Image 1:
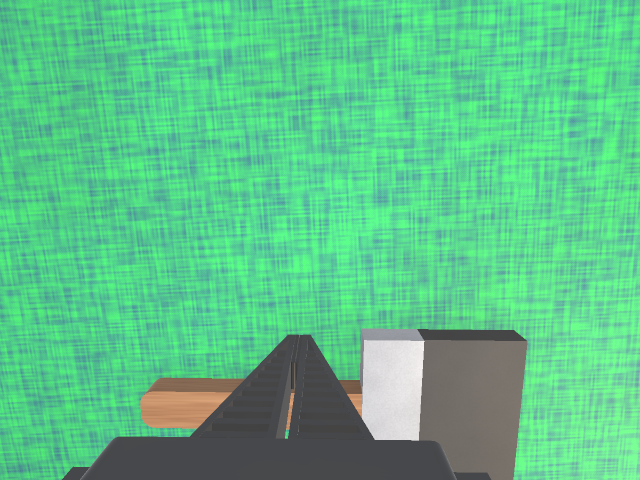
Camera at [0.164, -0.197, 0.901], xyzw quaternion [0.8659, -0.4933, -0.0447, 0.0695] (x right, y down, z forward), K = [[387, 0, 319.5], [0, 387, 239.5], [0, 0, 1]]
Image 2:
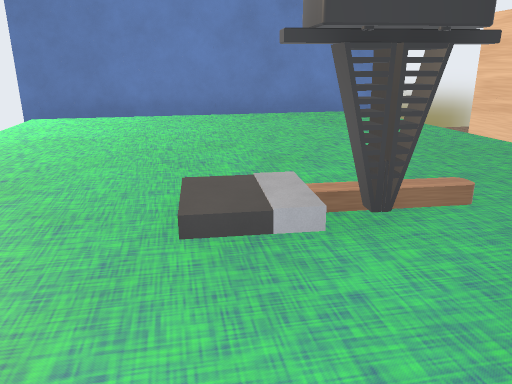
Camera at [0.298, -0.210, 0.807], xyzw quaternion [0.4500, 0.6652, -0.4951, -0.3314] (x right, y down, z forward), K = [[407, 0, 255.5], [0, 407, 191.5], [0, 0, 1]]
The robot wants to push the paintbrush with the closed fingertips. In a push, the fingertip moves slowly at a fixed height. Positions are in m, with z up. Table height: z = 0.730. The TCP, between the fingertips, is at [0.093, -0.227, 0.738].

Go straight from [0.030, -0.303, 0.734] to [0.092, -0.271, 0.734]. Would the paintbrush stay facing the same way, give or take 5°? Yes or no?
Yes
